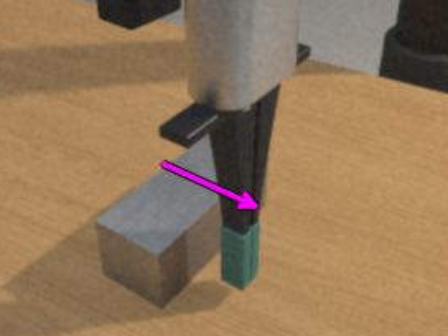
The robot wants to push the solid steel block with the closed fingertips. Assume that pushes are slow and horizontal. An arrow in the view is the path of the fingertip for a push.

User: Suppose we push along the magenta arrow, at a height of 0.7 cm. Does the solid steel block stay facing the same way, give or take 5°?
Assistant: No.
